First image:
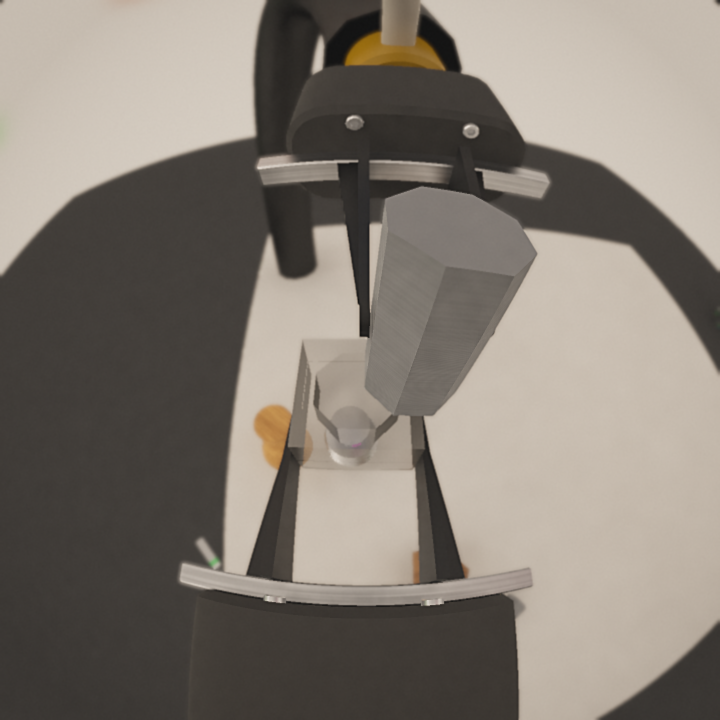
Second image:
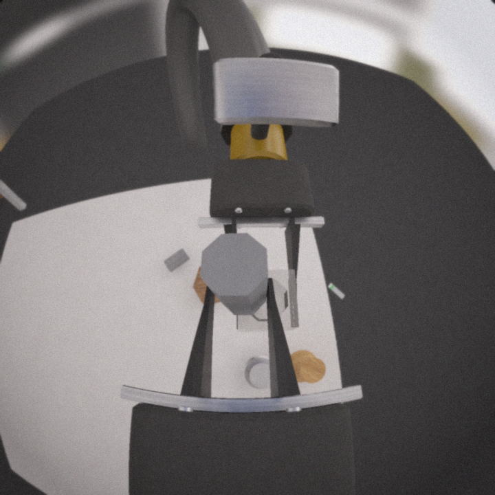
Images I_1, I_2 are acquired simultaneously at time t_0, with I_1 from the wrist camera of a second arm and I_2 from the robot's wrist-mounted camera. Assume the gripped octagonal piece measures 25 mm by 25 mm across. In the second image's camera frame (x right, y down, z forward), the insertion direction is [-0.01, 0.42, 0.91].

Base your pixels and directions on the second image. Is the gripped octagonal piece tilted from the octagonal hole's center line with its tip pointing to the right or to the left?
Right

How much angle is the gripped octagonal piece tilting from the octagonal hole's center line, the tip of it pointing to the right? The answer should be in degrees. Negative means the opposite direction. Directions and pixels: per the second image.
4

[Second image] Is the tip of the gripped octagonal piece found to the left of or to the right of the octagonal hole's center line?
Left

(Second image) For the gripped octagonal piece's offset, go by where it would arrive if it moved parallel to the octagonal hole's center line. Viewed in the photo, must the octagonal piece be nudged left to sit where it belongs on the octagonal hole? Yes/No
No

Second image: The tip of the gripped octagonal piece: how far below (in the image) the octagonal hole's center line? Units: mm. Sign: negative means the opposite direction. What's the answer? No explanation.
-1
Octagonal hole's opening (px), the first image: (357, 388)
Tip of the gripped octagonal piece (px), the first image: (410, 373)
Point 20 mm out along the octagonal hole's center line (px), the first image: (356, 348)
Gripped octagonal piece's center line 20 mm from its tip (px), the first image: (427, 325)
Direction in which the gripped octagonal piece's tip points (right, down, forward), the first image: [-0.06, 0.54, 0.84]
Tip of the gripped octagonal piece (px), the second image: (243, 293)
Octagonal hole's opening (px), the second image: (267, 298)
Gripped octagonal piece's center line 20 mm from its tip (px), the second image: (240, 283)
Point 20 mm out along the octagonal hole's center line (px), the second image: (271, 289)
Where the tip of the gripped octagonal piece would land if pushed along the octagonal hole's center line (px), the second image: (243, 297)
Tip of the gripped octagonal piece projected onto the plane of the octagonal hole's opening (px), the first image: (406, 391)
